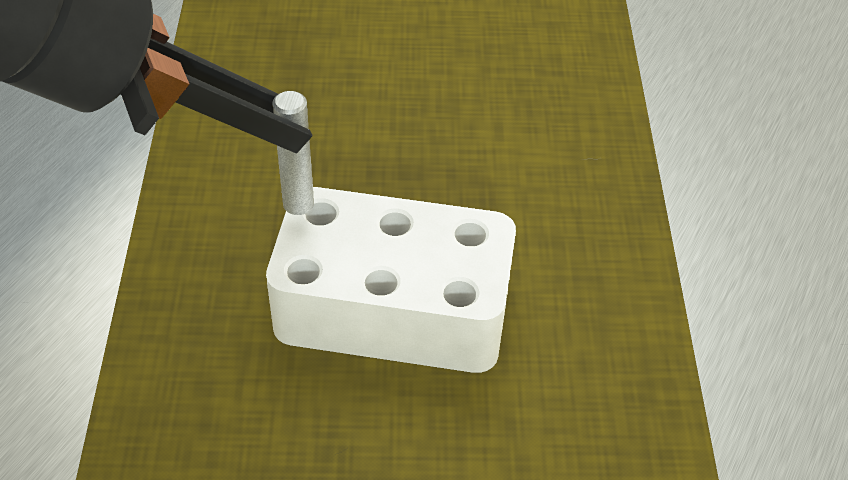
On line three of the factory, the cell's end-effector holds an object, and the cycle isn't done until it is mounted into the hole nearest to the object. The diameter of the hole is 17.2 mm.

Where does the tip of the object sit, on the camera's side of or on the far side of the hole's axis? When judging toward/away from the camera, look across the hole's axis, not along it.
Camera's side
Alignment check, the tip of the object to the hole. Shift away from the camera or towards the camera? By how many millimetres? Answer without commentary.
3.8 mm away
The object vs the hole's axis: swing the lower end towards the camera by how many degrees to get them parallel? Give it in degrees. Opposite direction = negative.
0
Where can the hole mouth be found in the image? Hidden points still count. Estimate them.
[320, 211]
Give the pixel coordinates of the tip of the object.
[298, 205]
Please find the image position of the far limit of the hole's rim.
[319, 200]
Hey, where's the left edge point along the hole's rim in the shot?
[305, 213]
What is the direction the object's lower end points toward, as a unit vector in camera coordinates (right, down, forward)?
[-0.03, 0.65, 0.76]
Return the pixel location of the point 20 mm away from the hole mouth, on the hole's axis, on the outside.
[319, 186]
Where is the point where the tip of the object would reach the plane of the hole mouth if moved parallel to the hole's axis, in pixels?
[299, 218]
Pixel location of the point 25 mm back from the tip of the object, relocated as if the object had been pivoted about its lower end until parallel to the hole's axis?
[295, 173]
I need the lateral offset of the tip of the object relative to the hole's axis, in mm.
12.2
